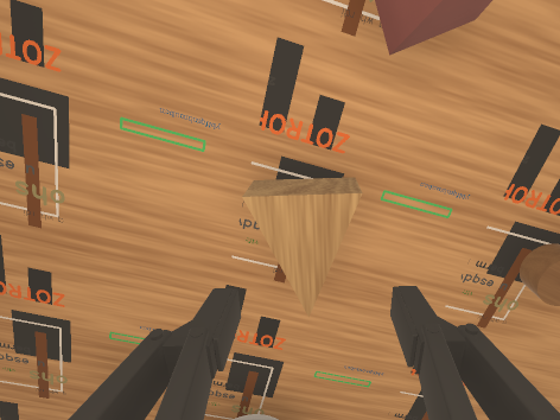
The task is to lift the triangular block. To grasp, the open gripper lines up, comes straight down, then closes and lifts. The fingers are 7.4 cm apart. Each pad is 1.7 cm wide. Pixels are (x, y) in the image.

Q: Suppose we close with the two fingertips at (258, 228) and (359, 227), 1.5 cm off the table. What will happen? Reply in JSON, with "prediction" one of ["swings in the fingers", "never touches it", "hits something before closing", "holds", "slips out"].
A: {"prediction": "holds"}
